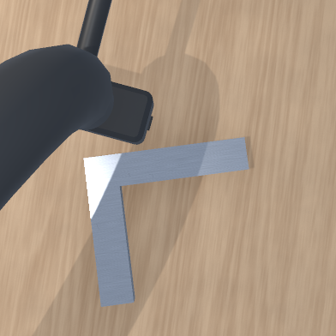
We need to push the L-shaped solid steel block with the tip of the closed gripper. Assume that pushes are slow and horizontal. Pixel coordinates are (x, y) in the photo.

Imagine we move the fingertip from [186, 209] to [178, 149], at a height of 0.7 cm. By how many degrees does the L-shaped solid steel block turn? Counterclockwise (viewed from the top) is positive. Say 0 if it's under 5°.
18
